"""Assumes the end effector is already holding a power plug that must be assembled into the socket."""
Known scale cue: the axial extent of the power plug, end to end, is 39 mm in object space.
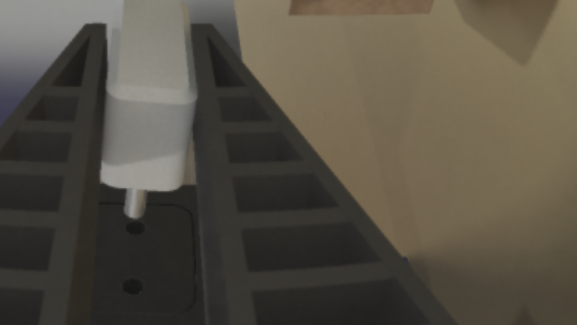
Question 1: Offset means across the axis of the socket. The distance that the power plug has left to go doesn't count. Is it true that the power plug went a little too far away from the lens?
Yes
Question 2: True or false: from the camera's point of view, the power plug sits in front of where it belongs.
False
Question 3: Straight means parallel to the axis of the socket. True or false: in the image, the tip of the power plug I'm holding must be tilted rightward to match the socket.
True
